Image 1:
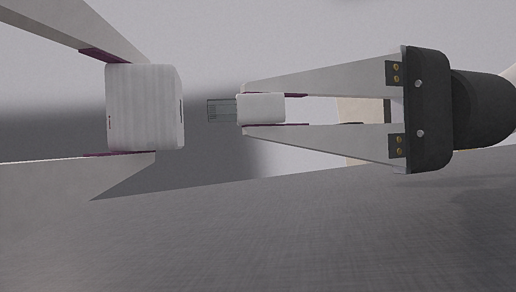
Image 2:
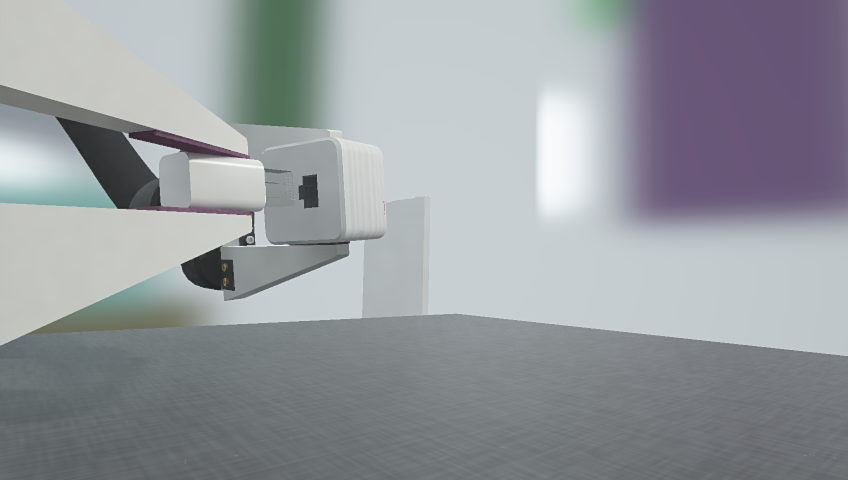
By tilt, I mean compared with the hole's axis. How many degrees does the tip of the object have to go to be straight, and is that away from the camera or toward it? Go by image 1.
4°, toward the camera

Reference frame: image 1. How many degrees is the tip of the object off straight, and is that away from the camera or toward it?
4°, away from the camera

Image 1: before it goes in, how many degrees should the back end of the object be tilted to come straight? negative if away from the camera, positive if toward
-4°

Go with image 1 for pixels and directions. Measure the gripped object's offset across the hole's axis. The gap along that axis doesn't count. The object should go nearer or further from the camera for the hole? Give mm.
Nearer, 1.8 mm.
